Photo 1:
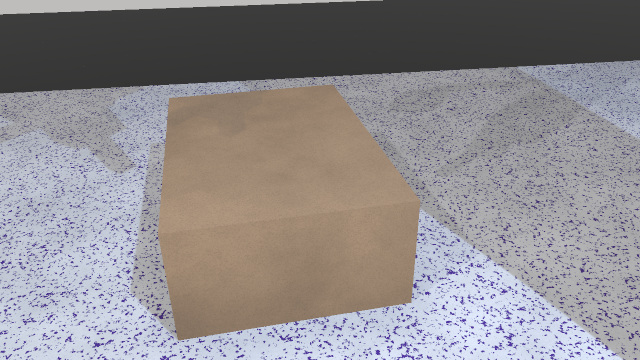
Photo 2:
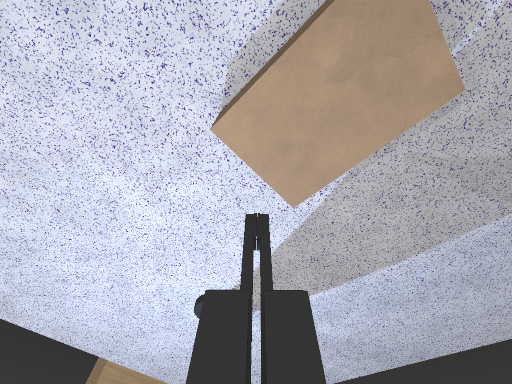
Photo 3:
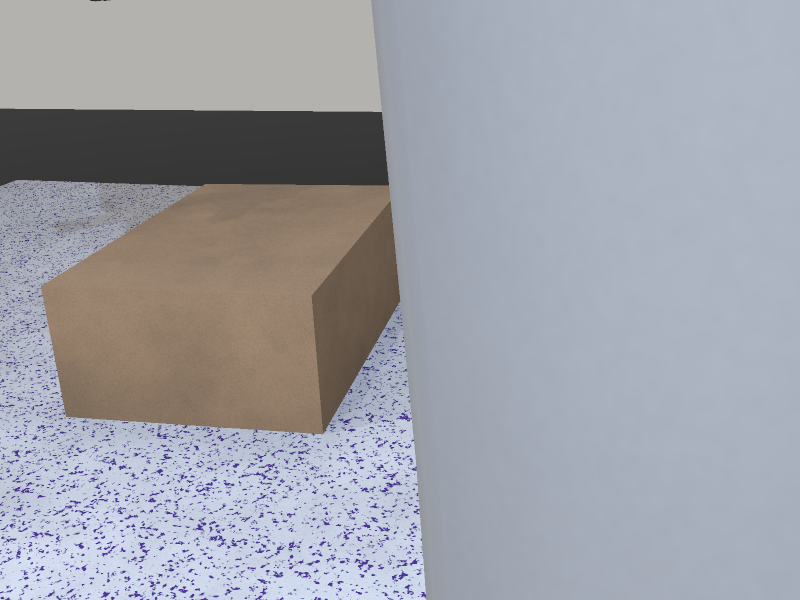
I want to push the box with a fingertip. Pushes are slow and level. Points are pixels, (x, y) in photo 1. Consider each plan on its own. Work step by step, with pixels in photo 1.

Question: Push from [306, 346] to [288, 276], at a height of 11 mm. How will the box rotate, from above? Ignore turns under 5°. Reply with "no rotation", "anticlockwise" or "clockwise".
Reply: Center of mass: [272, 185]
Looking along the push, its line passes 2 mm left of the center of mass.
That leaves almost no lever to turn it.
Answer: no rotation

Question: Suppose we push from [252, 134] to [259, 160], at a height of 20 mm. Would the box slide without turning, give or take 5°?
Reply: Center of mass: [272, 185]
Looking along the push, its line passes 2 mm right of the center of mass.
That leaves almost no lever to turn it.
Answer: Yes.
